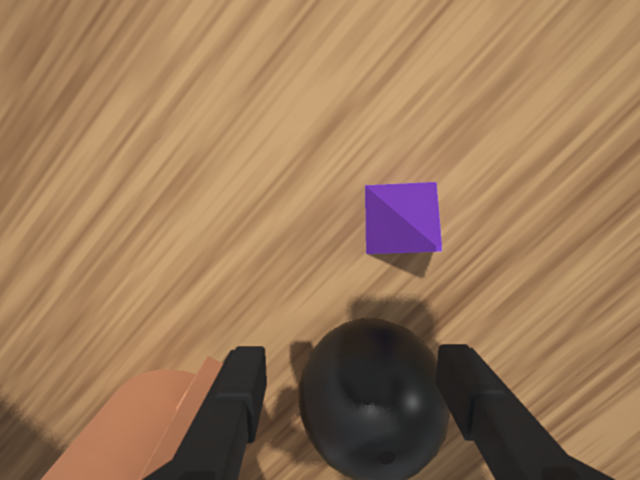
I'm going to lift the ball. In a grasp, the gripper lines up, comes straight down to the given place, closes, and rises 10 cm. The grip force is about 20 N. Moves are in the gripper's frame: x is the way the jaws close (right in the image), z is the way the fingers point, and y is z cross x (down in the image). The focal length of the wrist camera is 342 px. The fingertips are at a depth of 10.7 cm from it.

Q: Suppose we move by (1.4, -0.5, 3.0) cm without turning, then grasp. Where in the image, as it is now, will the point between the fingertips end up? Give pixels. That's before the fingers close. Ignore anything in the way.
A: (378, 308)

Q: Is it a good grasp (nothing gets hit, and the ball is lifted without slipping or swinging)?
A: No

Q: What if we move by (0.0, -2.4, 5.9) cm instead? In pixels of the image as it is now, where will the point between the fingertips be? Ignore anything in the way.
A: (340, 242)

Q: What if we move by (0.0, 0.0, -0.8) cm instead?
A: (354, 382)

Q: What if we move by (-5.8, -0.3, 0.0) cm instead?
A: (163, 359)

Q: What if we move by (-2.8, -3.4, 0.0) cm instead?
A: (254, 261)
